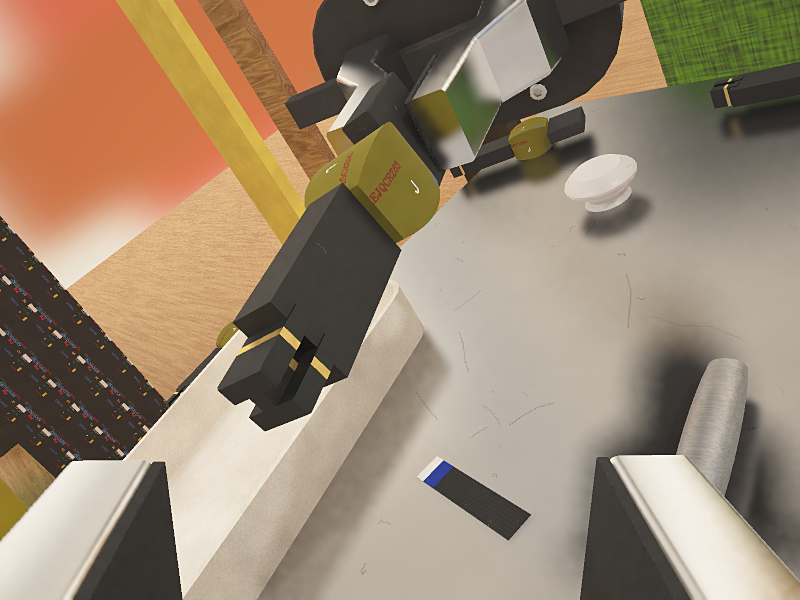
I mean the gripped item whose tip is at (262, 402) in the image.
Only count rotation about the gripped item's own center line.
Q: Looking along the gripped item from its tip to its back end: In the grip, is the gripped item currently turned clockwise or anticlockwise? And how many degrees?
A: anticlockwise, 13 degrees
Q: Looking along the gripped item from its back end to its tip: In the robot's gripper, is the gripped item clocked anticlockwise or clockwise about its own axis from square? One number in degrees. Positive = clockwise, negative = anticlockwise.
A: 13
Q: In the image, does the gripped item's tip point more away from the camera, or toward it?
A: toward
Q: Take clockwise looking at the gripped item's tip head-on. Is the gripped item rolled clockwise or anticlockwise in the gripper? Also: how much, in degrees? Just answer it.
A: anticlockwise, 13 degrees
